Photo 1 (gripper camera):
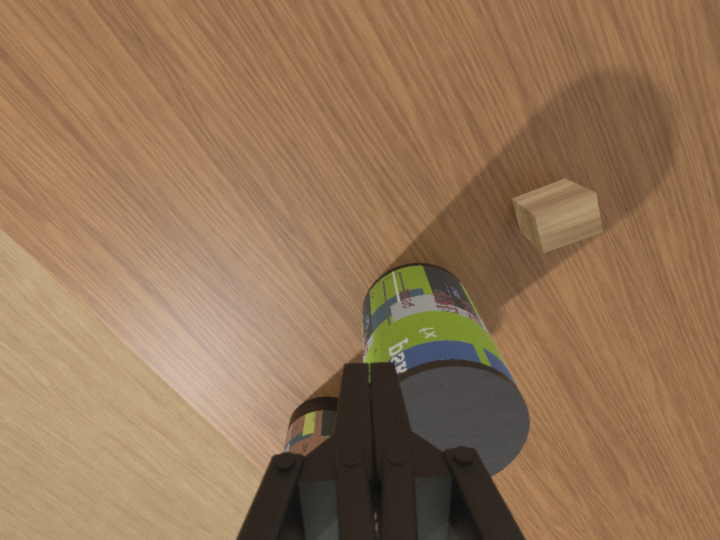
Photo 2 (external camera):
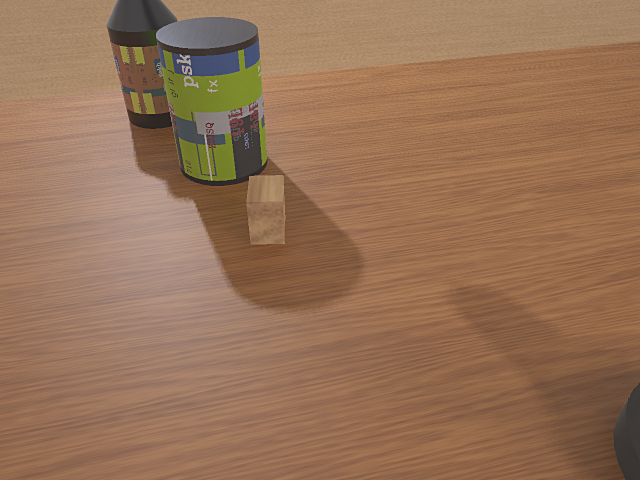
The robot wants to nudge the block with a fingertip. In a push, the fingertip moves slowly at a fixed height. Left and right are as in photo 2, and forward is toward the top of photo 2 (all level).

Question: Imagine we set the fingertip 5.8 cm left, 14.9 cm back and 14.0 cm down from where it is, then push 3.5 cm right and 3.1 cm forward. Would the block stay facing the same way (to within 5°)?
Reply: No
